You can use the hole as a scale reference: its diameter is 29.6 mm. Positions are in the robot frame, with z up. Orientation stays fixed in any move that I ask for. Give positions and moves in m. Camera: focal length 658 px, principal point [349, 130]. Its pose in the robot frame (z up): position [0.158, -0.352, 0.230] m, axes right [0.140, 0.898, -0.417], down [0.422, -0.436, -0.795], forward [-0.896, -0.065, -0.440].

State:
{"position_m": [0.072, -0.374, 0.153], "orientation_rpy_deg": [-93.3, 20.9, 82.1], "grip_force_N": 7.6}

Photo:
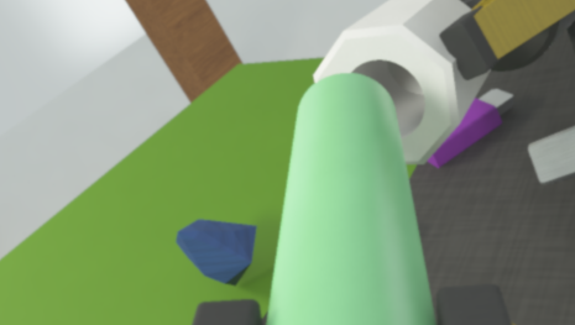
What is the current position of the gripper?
[0.072, -0.374, 0.153]

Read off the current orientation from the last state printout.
[-93.3, 20.9, 82.1]

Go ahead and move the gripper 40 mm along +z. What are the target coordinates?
[0.072, -0.374, 0.193]

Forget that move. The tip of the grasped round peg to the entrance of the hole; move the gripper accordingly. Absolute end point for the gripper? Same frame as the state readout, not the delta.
[0.044, -0.362, 0.140]
